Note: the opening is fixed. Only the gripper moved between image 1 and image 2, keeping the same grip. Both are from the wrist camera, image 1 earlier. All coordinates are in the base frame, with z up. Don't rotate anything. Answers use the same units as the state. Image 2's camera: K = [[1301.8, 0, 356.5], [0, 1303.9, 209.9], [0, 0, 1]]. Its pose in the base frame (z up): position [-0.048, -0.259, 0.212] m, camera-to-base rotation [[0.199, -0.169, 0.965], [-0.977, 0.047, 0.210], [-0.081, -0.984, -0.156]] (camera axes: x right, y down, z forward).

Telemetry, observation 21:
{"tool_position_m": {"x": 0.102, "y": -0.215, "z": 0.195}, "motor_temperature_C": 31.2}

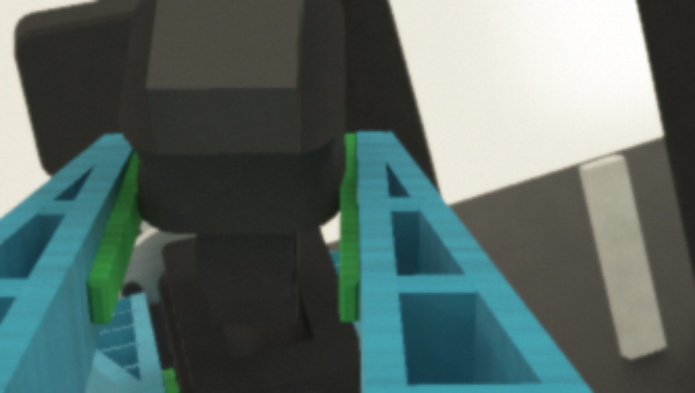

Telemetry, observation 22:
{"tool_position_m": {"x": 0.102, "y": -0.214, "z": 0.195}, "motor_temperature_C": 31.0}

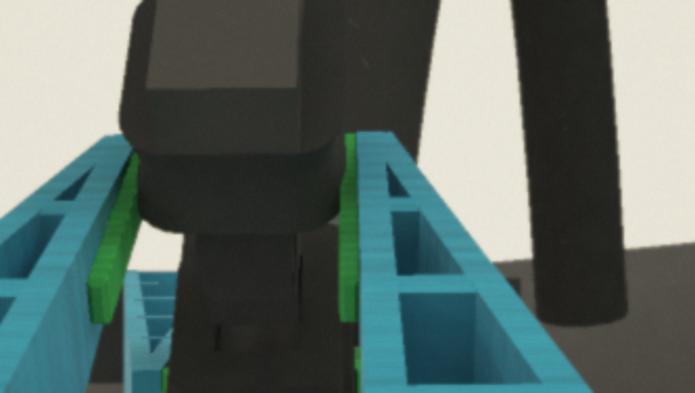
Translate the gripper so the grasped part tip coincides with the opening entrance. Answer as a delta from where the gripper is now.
{"x": 0.003, "y": 0.001, "z": -0.004}
